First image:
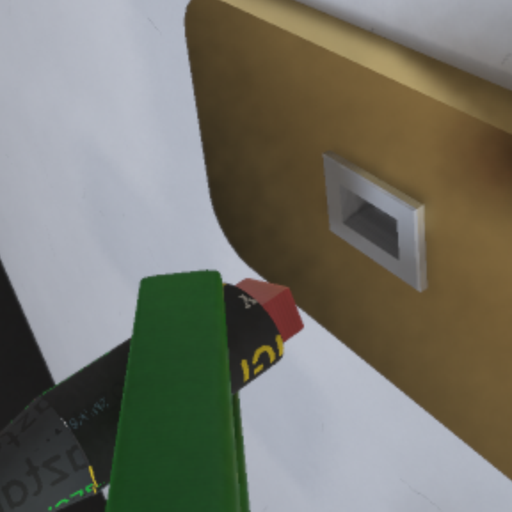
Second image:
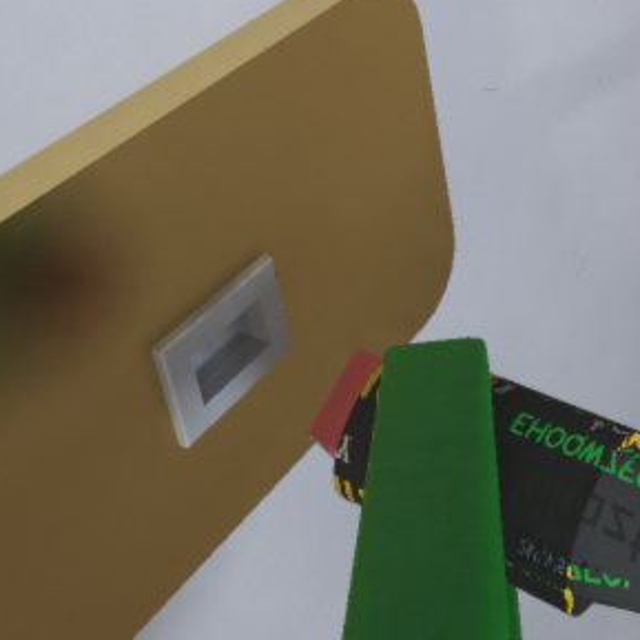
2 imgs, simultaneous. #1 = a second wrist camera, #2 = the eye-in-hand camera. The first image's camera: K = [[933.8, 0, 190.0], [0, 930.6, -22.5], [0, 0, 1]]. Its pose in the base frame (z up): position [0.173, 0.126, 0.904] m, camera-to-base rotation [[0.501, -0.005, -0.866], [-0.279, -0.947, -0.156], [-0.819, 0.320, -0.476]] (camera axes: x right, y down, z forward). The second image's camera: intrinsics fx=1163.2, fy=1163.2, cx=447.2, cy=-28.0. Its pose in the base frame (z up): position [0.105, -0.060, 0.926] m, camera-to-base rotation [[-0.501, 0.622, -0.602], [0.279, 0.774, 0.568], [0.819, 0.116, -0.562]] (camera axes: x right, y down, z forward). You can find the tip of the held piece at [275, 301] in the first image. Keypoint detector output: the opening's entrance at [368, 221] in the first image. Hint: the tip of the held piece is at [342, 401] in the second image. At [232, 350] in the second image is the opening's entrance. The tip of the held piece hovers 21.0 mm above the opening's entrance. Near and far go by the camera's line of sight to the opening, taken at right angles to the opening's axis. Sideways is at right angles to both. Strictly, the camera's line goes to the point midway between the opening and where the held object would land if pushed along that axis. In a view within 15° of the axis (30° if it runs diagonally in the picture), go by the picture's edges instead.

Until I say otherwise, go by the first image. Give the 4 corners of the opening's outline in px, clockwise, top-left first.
[339, 183], [397, 219], [399, 261], [342, 222]
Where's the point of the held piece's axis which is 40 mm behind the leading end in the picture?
[37, 462]
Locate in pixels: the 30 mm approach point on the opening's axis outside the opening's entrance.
[216, 313]
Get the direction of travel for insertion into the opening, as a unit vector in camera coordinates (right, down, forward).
[0.82, -0.32, 0.48]
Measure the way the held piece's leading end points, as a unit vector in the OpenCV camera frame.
[0.80, -0.34, 0.50]
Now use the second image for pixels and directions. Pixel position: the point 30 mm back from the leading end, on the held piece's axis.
[556, 497]
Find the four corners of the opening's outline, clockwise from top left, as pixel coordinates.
[190, 357], [259, 297], [271, 343], [204, 406]
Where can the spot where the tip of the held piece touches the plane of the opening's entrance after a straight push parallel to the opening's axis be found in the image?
[218, 349]
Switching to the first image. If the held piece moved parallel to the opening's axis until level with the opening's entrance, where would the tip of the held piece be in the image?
[378, 237]
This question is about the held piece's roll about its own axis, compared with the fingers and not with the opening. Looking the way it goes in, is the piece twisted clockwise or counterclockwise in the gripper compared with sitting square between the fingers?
It's twisted counterclockwise in the gripper.
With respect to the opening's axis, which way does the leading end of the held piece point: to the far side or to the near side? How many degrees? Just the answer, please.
Far side, 0.8 deg
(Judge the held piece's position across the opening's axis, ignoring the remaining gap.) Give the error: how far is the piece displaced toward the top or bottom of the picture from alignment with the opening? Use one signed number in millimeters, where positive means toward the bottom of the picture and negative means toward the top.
+2.8 mm
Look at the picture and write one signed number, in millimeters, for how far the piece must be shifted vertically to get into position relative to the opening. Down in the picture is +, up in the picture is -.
-2.8 mm
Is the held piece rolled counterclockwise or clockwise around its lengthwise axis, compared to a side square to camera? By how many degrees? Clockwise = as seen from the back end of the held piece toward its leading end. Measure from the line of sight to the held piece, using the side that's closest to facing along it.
Clockwise, 24.1 deg
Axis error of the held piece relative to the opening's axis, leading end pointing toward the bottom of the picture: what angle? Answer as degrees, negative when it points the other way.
-1.9
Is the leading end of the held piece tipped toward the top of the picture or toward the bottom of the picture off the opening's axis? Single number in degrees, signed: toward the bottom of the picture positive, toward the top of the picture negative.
-1.9
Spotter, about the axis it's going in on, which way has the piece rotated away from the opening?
Counterclockwise
